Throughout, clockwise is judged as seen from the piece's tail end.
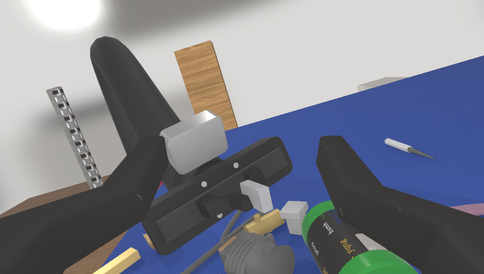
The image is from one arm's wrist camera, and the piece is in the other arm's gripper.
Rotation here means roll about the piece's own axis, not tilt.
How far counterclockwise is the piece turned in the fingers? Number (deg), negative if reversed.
10
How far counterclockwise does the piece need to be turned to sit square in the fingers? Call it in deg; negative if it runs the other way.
-10
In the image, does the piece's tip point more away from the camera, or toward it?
toward
